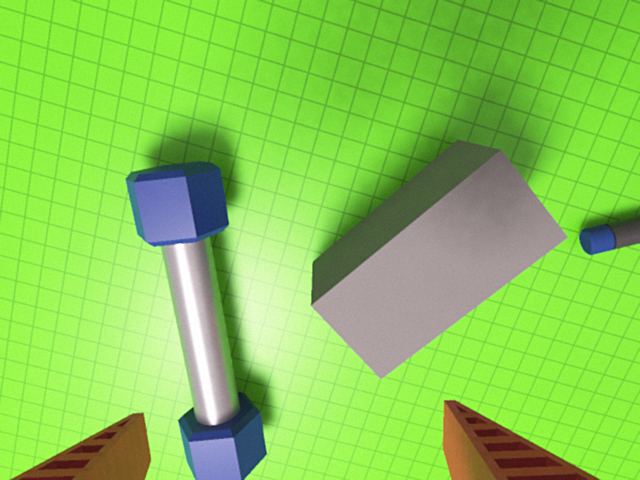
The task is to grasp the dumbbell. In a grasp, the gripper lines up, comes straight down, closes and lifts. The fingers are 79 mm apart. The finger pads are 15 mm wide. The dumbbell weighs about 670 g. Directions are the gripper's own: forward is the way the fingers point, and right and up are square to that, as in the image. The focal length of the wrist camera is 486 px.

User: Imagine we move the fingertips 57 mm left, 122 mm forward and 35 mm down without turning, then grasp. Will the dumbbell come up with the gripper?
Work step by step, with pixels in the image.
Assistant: Open fingertips: [128, 347] and [277, 340]
Their height above the table: 18 mm
Way in: clear.
The fingers overlap it by 14 mm from their tips.
Width at the pads: 24 mm
Once gripped, the pads press on it head-on.
Weight: about 670 g
Center of mass: [202, 327], 10 mm horizontally from the middle of where it's gripped
The pads can hold that.
Answer: Yes.

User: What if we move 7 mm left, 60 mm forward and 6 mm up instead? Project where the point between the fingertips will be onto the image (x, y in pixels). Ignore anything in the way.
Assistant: [282, 316]

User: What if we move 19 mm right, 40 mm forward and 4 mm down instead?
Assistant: [355, 365]
